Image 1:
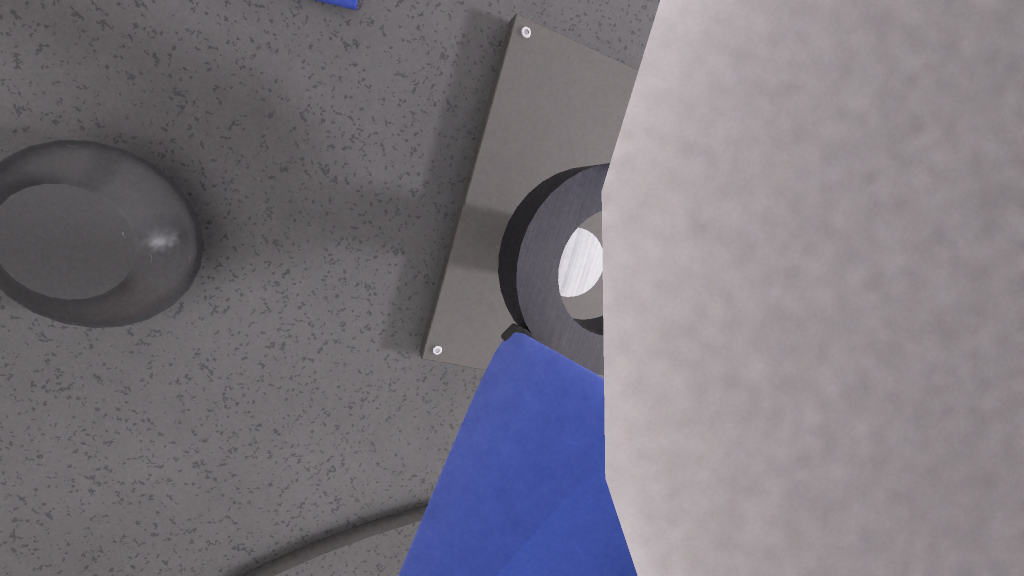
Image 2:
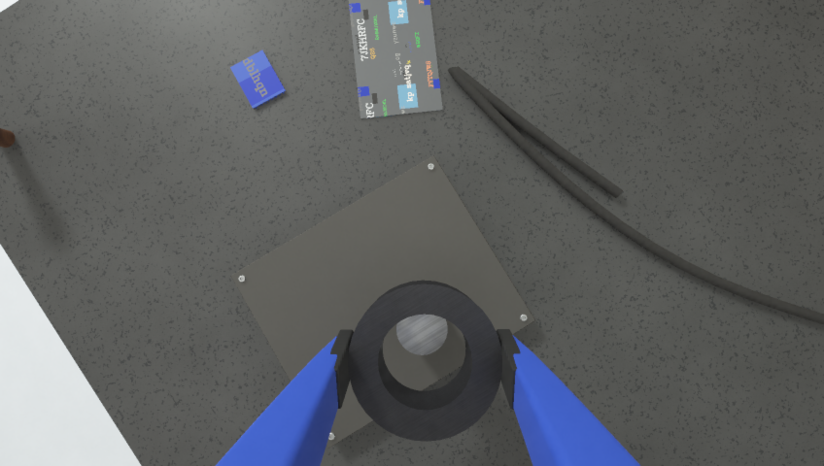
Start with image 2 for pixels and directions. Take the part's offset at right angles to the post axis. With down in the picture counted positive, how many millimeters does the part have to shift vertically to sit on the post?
-4.5 mm
